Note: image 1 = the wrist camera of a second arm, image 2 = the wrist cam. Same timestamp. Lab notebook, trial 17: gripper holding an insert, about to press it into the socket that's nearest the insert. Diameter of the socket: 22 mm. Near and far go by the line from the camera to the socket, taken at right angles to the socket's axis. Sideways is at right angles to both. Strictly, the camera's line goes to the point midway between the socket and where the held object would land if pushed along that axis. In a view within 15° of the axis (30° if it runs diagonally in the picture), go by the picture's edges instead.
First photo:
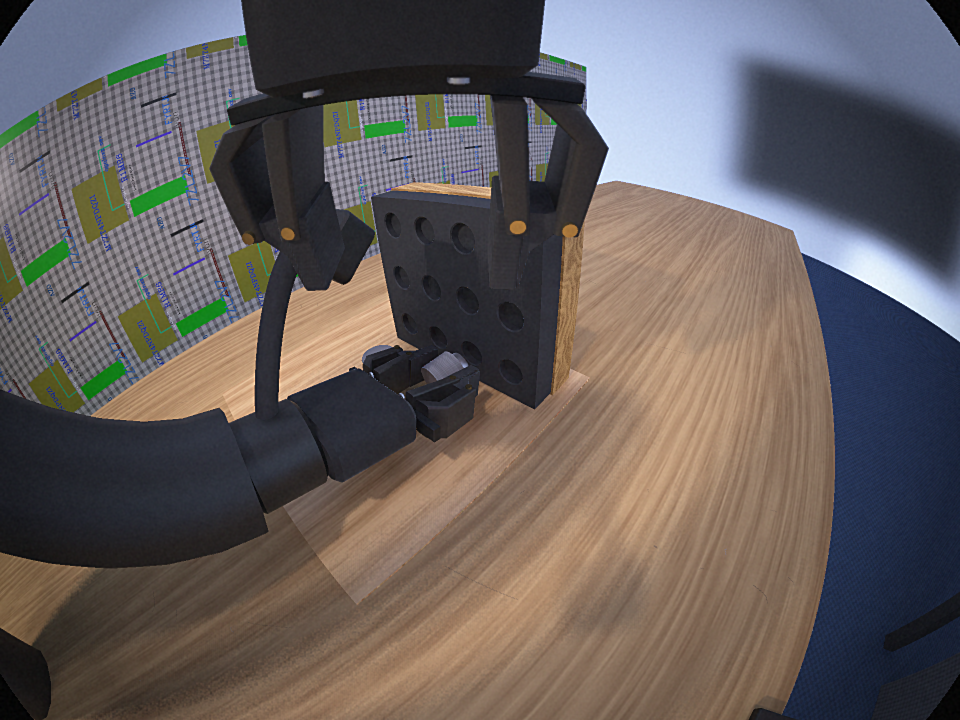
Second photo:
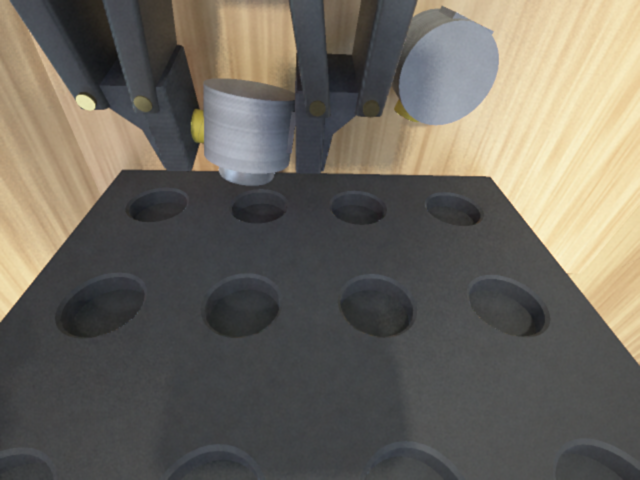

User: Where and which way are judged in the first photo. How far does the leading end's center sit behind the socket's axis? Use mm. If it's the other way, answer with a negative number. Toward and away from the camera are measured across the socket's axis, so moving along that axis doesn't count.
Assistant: -3.4

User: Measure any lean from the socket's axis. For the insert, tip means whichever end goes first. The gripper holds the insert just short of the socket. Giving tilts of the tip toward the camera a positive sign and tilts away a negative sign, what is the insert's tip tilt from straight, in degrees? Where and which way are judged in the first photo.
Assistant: +12°
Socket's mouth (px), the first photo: (471, 353)
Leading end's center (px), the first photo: (461, 362)
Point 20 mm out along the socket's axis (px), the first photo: (454, 365)
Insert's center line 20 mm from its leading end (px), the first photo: (442, 376)
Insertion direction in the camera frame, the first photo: [0.65, -0.49, 0.58]
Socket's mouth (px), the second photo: (259, 205)
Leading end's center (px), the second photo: (246, 174)
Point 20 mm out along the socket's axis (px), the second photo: (255, 160)
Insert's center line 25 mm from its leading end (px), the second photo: (251, 104)
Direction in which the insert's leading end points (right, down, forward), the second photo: [-0.17, 0.83, 0.53]
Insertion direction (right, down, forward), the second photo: [-0.04, 0.75, 0.66]
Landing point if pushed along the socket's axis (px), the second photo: (250, 207)
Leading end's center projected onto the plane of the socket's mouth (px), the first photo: (474, 353)

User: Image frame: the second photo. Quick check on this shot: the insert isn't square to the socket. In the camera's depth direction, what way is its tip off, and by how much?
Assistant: Toward the camera, 7°
